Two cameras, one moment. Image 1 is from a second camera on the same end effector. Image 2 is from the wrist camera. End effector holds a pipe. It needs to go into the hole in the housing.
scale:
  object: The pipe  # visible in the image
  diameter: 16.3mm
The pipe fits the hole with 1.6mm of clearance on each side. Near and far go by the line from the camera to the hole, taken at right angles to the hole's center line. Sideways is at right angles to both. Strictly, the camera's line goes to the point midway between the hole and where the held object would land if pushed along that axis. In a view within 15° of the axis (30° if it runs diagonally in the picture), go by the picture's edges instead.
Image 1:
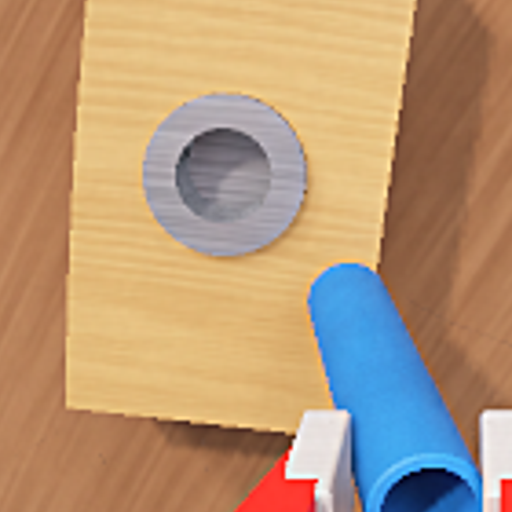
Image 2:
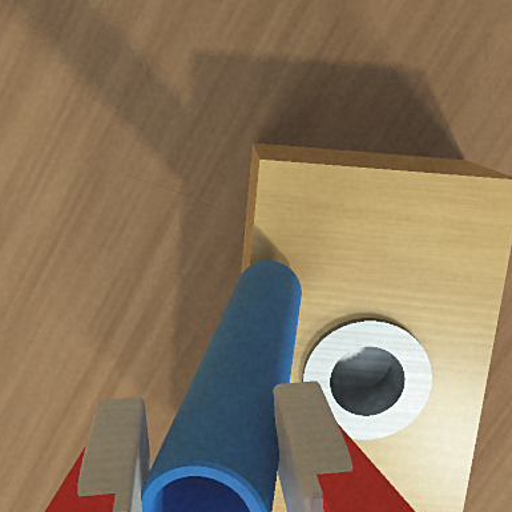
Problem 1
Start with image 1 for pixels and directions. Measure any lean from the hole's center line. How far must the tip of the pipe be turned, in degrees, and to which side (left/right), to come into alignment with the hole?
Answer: 9 degrees, right
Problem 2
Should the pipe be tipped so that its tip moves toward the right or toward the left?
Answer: Its tip should move toward the right.
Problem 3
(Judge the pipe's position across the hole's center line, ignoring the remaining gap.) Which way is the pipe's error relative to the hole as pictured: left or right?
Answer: Right
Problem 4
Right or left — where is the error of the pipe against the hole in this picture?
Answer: Right
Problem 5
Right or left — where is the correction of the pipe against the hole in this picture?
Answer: Left
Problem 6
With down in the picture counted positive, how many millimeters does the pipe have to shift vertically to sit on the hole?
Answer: -26.7 mm
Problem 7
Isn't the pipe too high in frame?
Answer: No
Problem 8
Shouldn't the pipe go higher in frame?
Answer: Yes
